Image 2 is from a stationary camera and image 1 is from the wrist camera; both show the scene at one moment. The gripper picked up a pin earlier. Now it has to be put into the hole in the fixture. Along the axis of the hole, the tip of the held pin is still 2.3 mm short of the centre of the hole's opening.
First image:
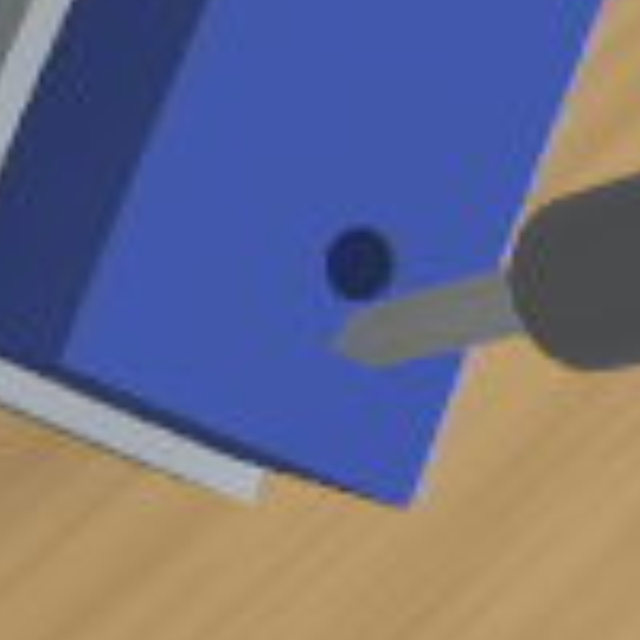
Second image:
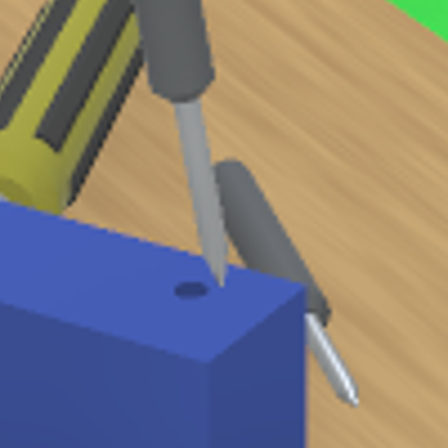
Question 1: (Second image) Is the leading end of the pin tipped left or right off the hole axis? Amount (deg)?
10 degrees right
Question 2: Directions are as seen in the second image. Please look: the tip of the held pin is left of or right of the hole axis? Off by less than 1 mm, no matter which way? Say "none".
Right
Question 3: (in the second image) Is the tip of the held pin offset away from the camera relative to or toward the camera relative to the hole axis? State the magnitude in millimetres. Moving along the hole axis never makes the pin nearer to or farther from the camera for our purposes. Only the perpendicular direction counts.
3 mm toward
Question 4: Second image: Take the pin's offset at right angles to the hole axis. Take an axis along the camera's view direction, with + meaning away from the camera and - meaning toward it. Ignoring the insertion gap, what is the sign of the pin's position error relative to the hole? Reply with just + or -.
-
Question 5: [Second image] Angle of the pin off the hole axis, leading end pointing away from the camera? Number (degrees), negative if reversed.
-1
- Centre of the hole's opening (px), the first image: (359, 264)
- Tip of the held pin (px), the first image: (334, 345)
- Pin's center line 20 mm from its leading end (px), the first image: (502, 303)
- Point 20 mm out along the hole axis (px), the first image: (532, 280)
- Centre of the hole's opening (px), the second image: (190, 290)
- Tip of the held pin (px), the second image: (221, 285)
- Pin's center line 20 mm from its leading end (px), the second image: (194, 142)
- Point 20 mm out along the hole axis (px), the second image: (190, 146)
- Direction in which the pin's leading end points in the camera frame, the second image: [0.14, 0.94, 0.30]
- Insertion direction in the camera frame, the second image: [-0.03, 0.95, 0.31]
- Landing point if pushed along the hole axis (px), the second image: (221, 302)
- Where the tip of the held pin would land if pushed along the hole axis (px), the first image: (317, 342)
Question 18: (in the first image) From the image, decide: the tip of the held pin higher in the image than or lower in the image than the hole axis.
Lower
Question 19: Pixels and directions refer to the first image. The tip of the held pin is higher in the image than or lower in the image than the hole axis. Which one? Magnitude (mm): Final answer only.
5 mm lower
